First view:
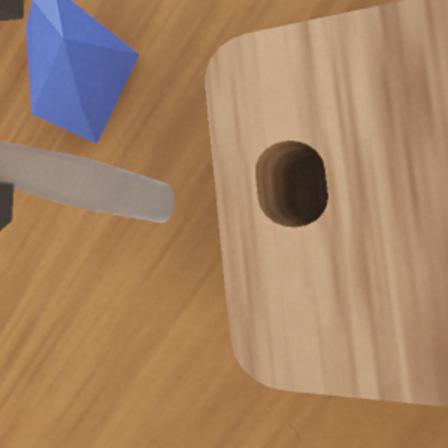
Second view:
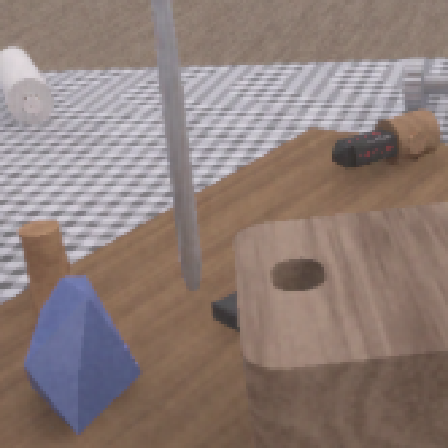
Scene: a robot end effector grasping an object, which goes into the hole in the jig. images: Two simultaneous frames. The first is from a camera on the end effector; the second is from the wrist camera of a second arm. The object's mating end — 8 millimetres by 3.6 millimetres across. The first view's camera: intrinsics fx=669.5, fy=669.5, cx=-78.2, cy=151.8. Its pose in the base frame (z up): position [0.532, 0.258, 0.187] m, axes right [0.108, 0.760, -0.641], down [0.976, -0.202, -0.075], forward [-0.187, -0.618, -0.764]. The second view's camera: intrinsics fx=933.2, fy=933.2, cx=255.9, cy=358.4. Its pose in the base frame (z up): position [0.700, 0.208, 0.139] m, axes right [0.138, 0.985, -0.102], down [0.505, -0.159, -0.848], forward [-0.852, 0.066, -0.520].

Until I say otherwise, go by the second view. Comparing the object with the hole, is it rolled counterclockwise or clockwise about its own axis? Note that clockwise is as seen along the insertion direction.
clockwise
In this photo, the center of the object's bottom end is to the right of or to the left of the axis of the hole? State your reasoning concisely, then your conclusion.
Leading end at [194, 286], hole at [297, 274]
Gap along the axis ≈ 1.1 mm
Pushed straight in, it lands at [194, 291]
Its miss has a component of 104.1 px left
Scale that way ≈ 4.7 px/mm
Offset = 104.1 / 4.7 = 22.1 mm
Final answer: left
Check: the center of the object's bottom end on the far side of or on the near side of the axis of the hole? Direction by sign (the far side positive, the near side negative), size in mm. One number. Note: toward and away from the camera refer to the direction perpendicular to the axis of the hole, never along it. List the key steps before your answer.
Leading end at [194, 286], hole at [297, 274]
Gap along the axis ≈ 1.1 mm
Pushed straight in, it lands at [194, 291]
Its miss has a component of 4.3 px to the near side
Scale that way ≈ 2.11 px/mm
Offset = 4.3 / 2.11 = 2.0 mm
Final answer: -2.0
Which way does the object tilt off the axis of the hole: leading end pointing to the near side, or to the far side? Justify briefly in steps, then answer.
Leading end at [194, 286]
50 mm back along its center line: [165, 40]
If it were straight, that would be at [156, 44]
The difference has a component of 3.9 px to the far side
At about 1.23 px/mm, that's 3.9 / 1.23 = 3.2 mm
Its rear end leans asin(3.2 / 50) = 4° that way, so its leading end points to the near side
Final answer: near side
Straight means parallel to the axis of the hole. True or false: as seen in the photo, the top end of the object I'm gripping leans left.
False
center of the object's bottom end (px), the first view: [168, 204]
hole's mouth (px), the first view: [290, 183]
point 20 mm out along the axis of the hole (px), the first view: [262, 178]
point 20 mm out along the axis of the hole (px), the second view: [289, 186]
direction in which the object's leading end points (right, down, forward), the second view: [0.07, 0.88, 0.46]
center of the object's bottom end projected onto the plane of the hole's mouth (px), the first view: [170, 204]
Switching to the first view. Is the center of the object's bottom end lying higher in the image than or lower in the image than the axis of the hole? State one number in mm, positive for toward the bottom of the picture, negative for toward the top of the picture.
6.1
